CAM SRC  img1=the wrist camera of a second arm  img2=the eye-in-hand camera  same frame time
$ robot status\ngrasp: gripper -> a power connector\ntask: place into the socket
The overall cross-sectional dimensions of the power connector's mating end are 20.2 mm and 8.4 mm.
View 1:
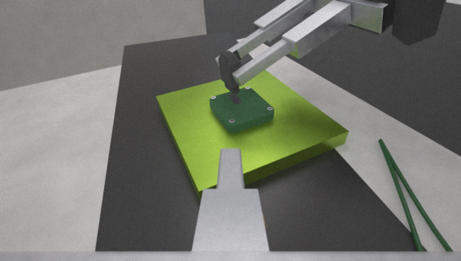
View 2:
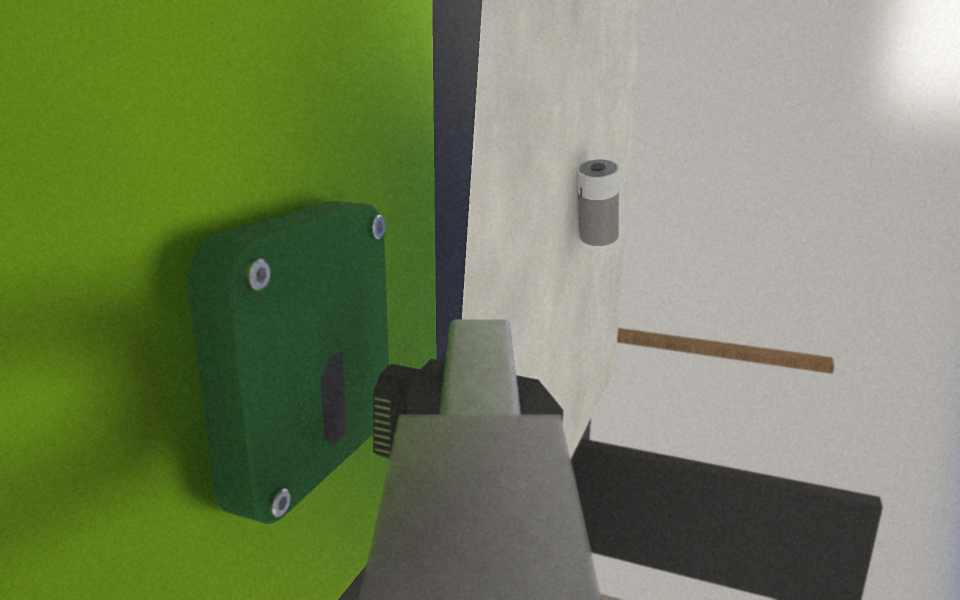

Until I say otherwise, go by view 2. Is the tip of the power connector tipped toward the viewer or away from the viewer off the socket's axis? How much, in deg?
Toward, 4°
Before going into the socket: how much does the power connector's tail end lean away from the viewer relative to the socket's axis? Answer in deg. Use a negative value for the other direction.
+4
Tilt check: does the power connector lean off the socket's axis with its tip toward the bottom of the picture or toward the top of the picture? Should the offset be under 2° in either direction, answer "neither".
neither
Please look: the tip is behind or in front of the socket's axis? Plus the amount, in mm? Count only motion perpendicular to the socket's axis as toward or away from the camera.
Behind, 1.9 mm
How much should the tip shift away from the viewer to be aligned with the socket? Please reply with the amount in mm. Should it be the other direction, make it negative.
-1.9
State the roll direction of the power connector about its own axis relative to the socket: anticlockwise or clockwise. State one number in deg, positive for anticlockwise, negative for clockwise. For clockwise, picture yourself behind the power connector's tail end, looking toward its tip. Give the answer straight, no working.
+1
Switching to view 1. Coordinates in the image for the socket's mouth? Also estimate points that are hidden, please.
(234, 98)
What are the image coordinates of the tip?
(232, 89)
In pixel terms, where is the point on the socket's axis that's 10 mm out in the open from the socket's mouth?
(234, 90)
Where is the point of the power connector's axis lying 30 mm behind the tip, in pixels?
(229, 62)
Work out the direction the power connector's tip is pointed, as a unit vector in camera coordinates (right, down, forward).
[0.12, 0.78, 0.62]
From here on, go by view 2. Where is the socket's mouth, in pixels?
(333, 401)
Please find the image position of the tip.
(381, 413)
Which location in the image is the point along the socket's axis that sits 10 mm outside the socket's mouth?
(374, 409)
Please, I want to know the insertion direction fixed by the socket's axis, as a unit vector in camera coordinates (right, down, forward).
[-0.93, -0.12, 0.34]
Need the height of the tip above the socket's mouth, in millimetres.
10.9 mm
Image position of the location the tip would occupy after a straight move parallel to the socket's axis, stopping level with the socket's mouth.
(337, 404)
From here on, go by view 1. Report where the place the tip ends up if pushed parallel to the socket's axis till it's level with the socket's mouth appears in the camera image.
(233, 98)
